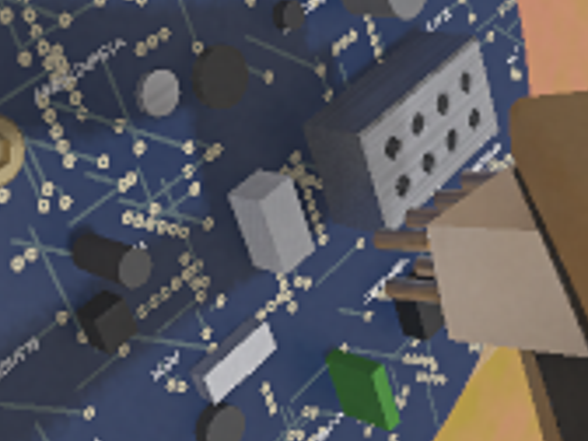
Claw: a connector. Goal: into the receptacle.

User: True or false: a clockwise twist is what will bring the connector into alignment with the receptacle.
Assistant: False
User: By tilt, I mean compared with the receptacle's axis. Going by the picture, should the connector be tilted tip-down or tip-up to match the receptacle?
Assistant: tip-up
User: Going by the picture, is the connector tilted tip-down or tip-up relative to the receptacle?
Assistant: tip-down
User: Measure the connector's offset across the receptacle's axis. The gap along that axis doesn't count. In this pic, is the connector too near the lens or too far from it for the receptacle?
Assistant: Too near
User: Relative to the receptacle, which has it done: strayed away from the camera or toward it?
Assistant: toward
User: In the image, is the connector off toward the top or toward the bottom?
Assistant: Bottom
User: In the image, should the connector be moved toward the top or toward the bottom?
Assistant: Top
